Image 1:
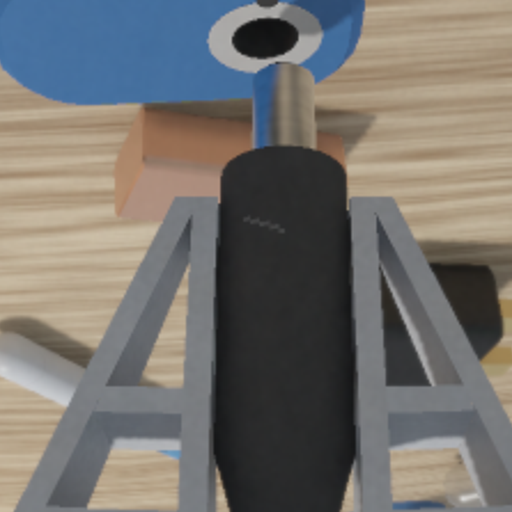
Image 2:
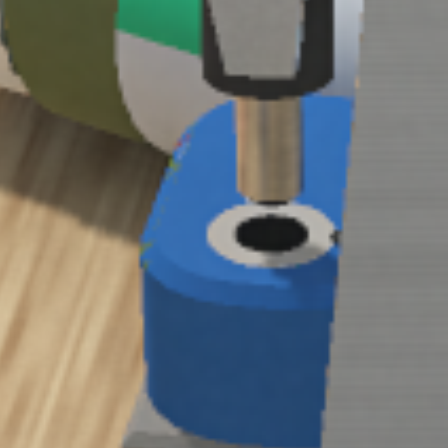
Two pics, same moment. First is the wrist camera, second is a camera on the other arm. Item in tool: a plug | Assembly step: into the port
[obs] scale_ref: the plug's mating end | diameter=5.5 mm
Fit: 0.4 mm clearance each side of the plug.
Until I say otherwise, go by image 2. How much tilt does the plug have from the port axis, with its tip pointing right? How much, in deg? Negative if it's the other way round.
0

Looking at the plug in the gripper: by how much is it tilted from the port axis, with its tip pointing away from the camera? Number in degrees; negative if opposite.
-5
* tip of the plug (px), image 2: (270, 196)
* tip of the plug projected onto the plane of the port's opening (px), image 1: (279, 35)
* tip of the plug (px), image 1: (283, 73)
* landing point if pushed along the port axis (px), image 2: (272, 242)
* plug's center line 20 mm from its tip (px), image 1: (284, 274)
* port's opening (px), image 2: (271, 234)
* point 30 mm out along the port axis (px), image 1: (296, 339)
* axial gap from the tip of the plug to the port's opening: 4.4 mm
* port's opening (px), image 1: (265, 38)

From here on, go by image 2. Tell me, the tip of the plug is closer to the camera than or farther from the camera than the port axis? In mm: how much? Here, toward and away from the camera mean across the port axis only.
1.3 mm closer

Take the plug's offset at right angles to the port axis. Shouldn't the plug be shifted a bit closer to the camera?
No
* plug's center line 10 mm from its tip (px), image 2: (268, 84)
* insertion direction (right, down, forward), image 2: [0.07, 0.93, 0.35]

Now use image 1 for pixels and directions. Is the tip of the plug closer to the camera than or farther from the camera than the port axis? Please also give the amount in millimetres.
0.1 mm closer
